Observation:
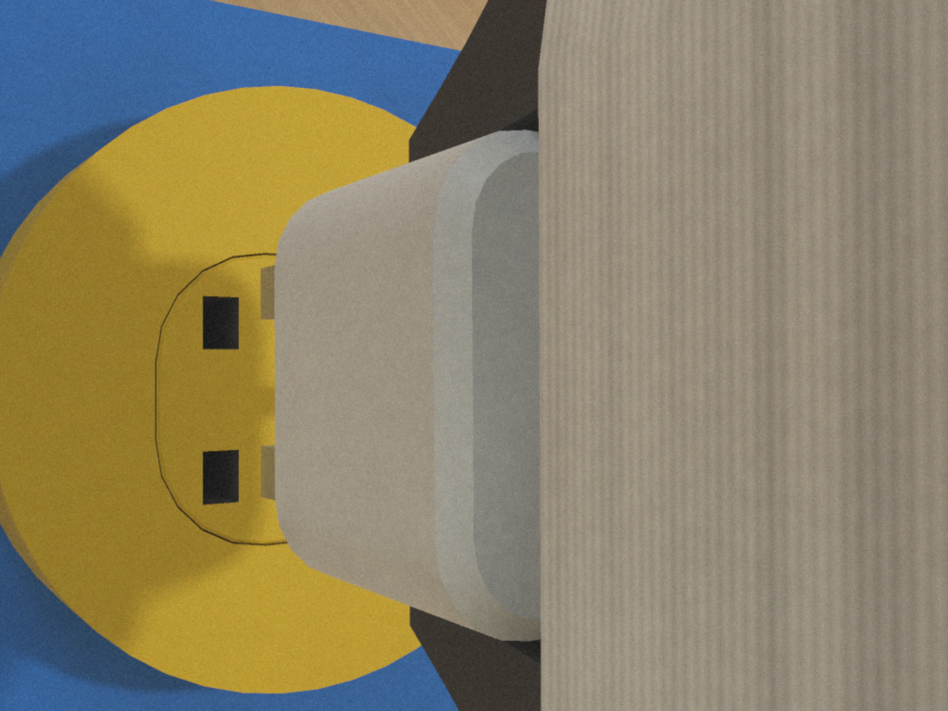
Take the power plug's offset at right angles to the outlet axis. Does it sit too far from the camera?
No.

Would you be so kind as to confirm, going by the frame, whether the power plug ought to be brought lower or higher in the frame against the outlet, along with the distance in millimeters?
Lower, 2.6 mm

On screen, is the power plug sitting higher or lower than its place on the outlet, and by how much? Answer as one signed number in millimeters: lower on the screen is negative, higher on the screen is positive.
+2.6 mm

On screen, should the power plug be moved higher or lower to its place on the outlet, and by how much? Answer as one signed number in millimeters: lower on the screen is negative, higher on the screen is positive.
-2.6 mm
